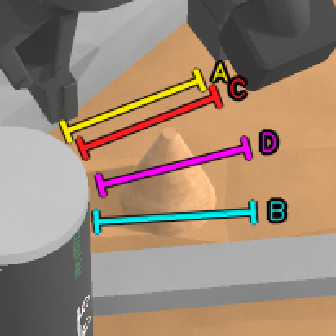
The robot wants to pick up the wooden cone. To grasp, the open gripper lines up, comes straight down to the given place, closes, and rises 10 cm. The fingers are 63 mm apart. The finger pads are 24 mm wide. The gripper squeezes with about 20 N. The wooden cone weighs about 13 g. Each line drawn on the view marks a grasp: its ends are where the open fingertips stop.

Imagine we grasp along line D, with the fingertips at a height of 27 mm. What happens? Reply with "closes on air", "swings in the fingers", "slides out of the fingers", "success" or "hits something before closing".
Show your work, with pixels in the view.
Open fingertips: [100, 185] and [246, 148]
Way in: clear.
The fingers overlap it by 15 mm from their tips.
Width at the pads: 17 mm
Once gripped, the pads press on it about 25° from head-on.
Weight: about 13 g
Center of mass: [168, 179], 1 mm horizontally from the middle of where it's gripped
The pads can hold that.
Answer: success
